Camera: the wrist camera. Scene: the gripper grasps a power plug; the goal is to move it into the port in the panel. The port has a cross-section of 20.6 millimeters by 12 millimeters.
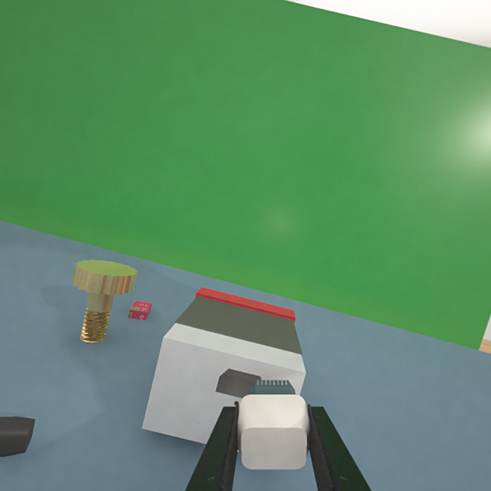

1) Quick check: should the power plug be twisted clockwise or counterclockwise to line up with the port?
clockwise
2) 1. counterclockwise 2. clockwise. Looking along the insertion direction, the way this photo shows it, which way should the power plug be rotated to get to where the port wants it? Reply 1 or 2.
2
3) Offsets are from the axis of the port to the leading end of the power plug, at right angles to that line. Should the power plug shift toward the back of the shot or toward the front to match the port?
Toward the front
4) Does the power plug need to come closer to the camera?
Yes.
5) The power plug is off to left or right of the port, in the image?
Right
